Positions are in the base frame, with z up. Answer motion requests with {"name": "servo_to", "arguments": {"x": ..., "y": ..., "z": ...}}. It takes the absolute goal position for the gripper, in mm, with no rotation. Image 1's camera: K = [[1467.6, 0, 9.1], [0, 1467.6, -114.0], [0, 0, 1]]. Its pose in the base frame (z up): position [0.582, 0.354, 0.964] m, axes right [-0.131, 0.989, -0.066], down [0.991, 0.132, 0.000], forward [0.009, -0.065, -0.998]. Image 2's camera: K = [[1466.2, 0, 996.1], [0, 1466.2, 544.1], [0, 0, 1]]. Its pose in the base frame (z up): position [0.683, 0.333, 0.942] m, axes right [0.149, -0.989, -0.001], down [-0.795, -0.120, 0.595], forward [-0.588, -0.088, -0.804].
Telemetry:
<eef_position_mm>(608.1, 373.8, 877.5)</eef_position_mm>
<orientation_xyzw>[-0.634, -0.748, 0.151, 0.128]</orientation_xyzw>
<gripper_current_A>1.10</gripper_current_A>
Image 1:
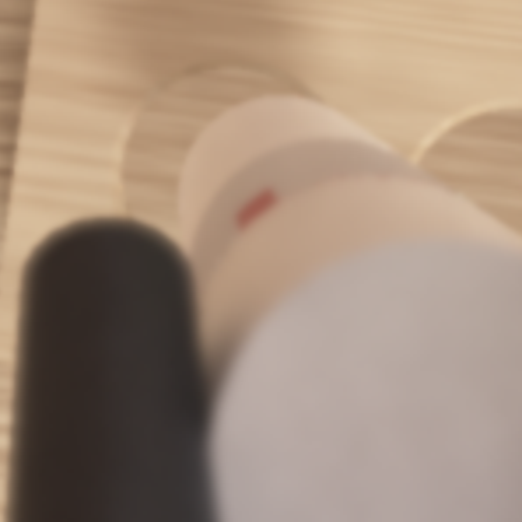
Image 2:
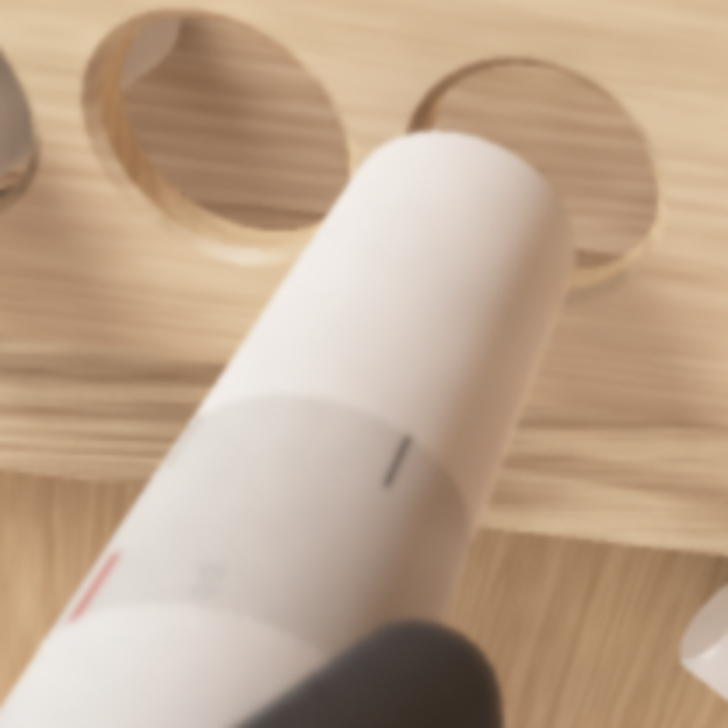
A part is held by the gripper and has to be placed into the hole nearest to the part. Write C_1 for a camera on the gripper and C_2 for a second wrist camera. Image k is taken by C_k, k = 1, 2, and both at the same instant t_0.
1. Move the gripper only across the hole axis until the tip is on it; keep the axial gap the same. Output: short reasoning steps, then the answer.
Now at (608.1, 373.8, 877.5)
Move by (0.8, -4.4, 0.0)
x: 608.1 + 0.8 = 608.9
y: 373.8 - 4.4 = 369.4
z: 877.5 + 0.0 = 877.5
So: {"name": "servo_to", "arguments": {"x": 608.9, "y": 369.4, "z": 877.5}}
